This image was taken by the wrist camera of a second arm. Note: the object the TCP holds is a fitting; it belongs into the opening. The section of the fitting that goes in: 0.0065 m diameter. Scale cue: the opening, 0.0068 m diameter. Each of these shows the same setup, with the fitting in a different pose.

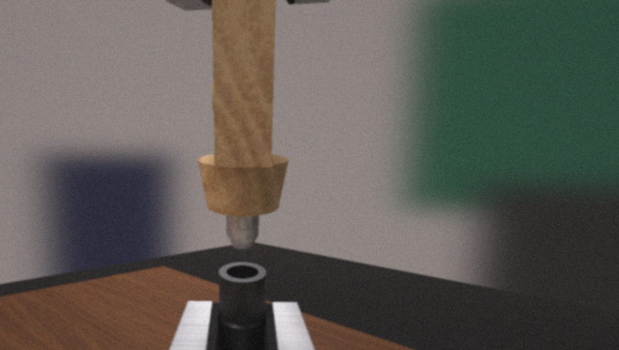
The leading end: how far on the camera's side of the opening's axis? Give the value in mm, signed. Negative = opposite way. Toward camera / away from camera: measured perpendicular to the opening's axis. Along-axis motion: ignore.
0
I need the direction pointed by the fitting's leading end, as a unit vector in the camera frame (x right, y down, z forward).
[0.01, 0.95, 0.30]

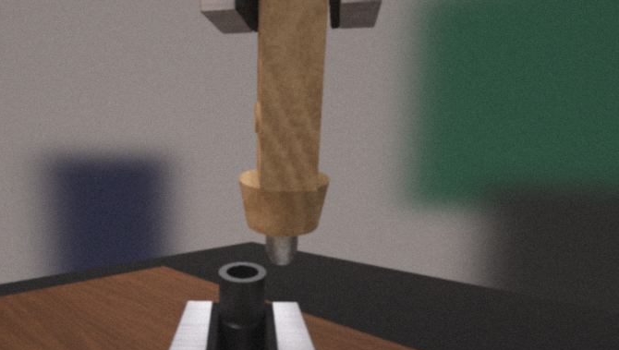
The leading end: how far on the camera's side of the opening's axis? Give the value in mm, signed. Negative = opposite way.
-1
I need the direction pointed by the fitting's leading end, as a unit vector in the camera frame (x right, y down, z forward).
[0.02, 0.93, 0.36]

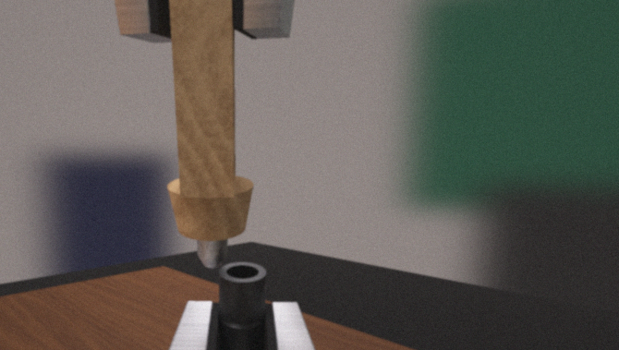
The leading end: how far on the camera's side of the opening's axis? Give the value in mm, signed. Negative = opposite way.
-3
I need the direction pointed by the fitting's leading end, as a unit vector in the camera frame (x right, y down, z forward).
[0.01, 0.94, 0.35]

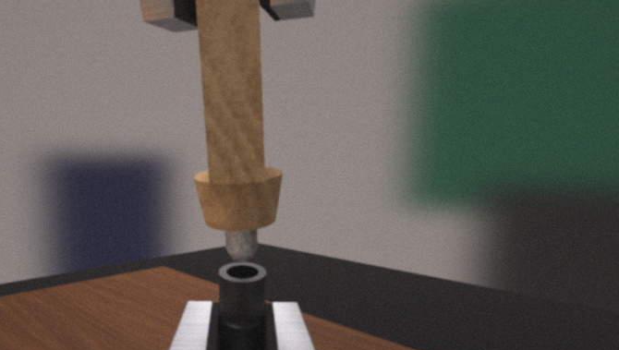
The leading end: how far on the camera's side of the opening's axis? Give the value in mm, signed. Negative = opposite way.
0
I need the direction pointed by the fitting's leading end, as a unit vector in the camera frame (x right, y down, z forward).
[0.06, 0.96, 0.29]

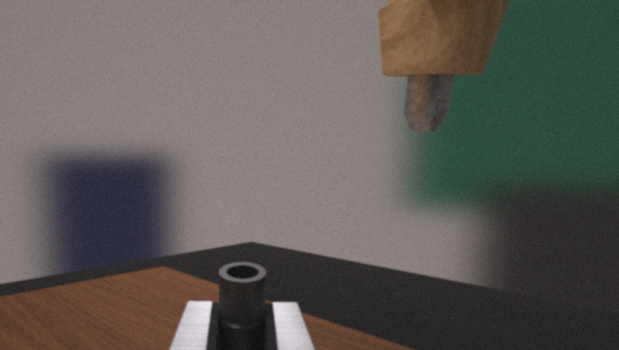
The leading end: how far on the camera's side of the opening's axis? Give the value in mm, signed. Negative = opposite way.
3
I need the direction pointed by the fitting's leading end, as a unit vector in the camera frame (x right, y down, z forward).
[0.01, 0.95, 0.31]

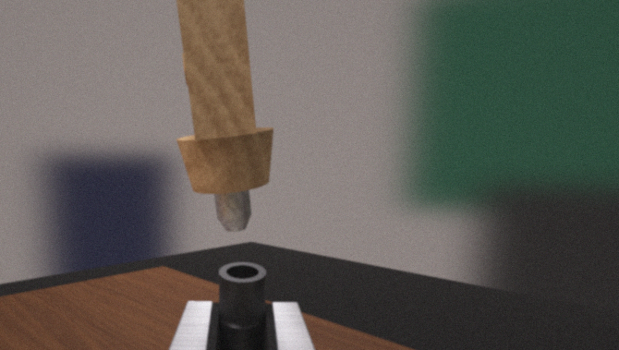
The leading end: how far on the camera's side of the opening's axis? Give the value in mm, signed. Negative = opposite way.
5
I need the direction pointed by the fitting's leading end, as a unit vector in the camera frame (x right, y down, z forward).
[0.12, 0.96, 0.27]

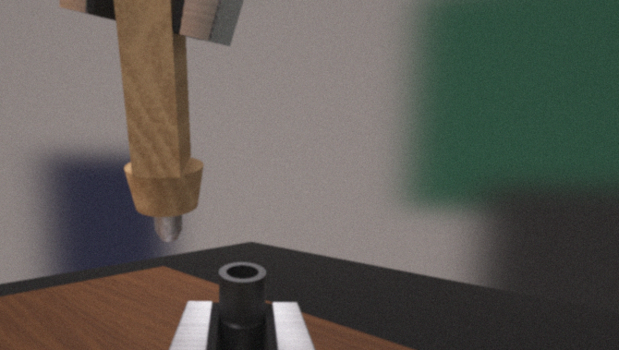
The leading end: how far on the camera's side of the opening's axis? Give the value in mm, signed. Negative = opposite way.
-14
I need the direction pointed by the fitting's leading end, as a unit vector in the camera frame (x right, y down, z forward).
[0.01, 0.92, 0.40]
